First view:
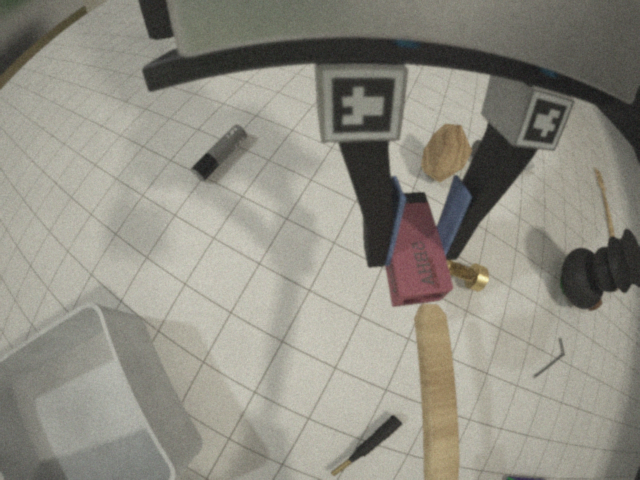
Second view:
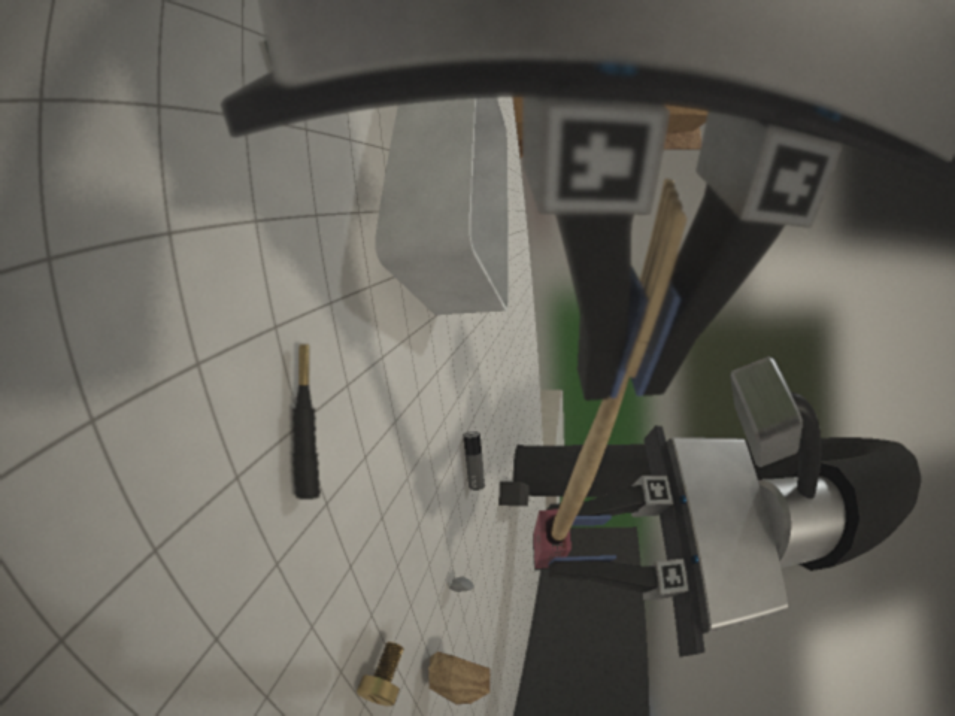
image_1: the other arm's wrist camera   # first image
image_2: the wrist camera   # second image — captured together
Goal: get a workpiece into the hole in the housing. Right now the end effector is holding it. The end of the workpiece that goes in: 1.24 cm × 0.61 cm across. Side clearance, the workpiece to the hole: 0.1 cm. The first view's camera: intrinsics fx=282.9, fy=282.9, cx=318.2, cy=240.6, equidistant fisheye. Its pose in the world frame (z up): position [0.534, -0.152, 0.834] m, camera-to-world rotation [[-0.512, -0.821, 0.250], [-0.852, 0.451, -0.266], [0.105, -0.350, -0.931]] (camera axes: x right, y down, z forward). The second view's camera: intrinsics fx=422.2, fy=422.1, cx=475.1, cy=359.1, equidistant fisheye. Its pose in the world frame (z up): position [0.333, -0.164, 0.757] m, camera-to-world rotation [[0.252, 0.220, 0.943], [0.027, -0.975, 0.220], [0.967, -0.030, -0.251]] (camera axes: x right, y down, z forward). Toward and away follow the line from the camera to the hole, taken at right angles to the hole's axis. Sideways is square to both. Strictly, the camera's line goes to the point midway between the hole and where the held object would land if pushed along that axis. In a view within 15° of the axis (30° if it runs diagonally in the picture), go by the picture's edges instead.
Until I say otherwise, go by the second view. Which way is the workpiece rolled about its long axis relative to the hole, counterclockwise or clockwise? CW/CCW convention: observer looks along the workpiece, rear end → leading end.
clockwise
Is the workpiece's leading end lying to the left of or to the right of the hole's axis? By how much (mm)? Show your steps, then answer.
Leading end at (559, 530), hole at (554, 529)
Gap along the axis ≈ 3.1 mm
Pushed straight in, it lands at (558, 532)
Its miss has a component of 4.2 px right
Scale that way ≈ 2.23 px/mm
Offset = 4.2 / 2.23 = 1.9 mm
Answer: right, 1.9 mm
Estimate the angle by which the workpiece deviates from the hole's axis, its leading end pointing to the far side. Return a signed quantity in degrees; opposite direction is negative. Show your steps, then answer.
If it were straight, the workpiece would be seen about 19° from end-on
It's seen about 23° from end-on
Its rear end leans 23 - 19 = 4° to the far side, so its leading end points to the near side
Answer: -4
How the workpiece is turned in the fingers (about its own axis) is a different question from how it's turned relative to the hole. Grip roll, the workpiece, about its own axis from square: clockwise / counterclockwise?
clockwise
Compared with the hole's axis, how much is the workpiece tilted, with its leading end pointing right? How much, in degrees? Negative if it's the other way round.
-1
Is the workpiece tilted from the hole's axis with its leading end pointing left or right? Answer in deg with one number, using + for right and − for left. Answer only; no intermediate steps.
-1
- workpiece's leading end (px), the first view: (428, 305)
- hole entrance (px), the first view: (422, 298)
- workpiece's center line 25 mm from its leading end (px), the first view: (437, 378)
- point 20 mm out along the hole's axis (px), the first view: (432, 355)
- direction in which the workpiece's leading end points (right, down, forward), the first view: [0.00, -0.85, 0.53]
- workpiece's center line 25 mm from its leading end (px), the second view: (569, 506)
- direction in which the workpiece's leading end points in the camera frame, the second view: [0.00, 0.70, 0.71]
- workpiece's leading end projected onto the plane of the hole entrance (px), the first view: (427, 297)
